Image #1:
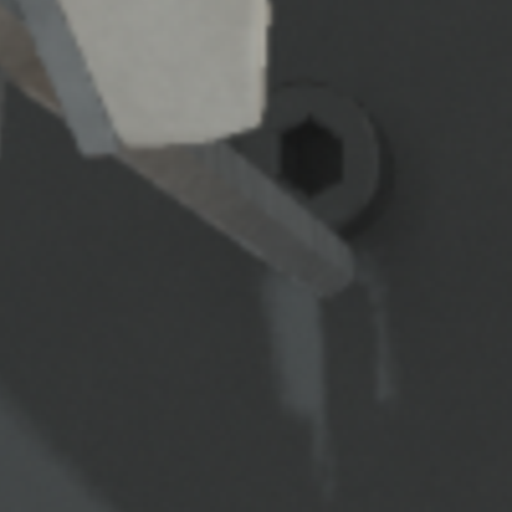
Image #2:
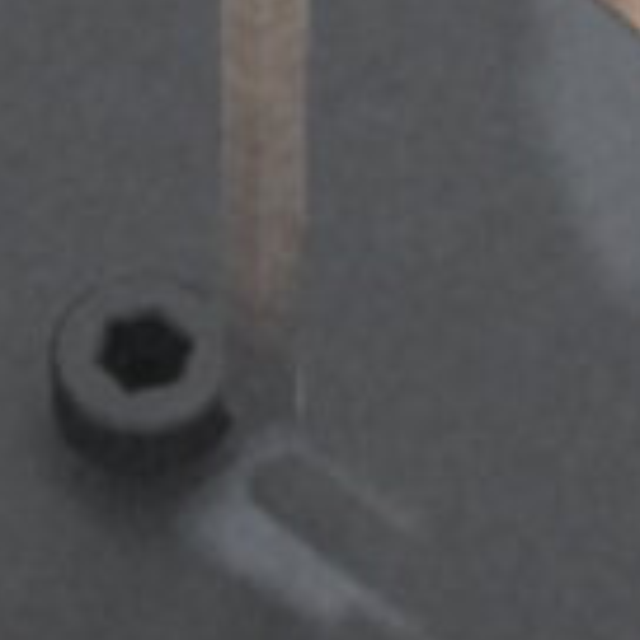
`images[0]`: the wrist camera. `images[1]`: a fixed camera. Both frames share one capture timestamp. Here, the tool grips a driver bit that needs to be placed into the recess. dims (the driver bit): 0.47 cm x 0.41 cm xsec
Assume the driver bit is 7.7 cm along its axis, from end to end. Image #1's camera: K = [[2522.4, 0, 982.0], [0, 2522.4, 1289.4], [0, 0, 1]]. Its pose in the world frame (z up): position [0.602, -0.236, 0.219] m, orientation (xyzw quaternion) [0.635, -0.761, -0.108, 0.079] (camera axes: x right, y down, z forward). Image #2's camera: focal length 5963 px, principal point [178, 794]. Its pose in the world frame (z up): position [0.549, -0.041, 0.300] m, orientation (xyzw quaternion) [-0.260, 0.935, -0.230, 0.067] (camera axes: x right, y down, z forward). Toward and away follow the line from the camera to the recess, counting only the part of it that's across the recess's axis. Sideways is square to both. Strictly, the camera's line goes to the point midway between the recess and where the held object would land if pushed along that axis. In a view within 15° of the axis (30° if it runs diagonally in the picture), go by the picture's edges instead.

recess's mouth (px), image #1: [307, 156]
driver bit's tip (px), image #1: [324, 266]
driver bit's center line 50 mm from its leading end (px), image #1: [116, 106]
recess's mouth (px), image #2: [143, 349]
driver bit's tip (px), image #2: [262, 399]
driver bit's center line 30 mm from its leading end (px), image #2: [264, 61]
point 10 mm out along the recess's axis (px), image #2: [141, 251]
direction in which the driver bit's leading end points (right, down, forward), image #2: [0.01, 0.52, 0.85]
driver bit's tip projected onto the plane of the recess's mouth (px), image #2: [262, 414]
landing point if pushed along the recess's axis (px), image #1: [330, 269]
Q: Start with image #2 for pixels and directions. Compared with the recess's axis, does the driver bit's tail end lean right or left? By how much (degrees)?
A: 0 degrees
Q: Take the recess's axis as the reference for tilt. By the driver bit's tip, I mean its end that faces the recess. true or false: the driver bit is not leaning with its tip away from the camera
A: true
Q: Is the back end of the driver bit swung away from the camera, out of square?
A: Yes
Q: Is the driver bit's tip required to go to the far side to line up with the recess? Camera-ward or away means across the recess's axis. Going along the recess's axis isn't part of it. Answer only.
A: yes
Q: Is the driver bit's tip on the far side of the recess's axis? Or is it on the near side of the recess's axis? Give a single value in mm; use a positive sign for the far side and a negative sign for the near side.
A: -4.3
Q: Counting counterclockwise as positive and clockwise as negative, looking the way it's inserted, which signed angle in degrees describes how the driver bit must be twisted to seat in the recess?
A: -7°
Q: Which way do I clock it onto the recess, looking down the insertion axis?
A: Clockwise
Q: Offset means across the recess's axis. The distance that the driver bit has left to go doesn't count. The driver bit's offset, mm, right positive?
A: 6.6 mm
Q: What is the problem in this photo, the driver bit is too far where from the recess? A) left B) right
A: B
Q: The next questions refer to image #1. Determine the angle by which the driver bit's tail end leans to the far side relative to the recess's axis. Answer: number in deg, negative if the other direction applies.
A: -1
